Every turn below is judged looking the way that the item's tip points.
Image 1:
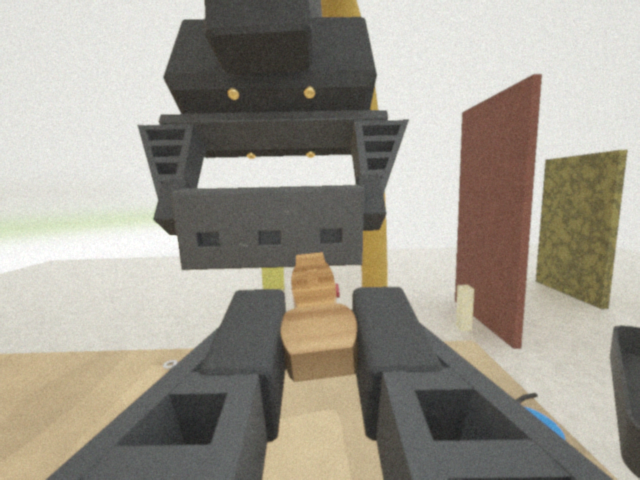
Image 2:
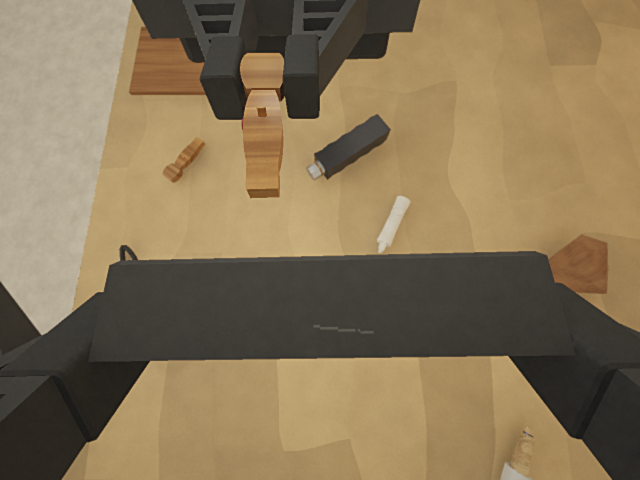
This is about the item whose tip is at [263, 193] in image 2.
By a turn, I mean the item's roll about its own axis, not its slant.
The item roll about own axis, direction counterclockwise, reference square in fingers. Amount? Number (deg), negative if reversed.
4.1
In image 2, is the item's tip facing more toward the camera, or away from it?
Toward
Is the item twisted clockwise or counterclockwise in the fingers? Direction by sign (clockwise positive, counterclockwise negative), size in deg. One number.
-4.1
